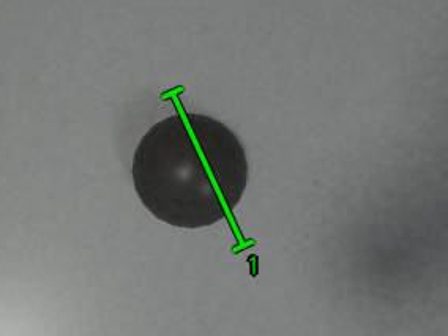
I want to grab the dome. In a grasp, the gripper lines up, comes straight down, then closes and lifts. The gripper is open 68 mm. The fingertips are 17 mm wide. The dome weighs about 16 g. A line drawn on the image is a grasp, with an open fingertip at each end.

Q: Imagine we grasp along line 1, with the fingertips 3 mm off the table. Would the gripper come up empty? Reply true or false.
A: false
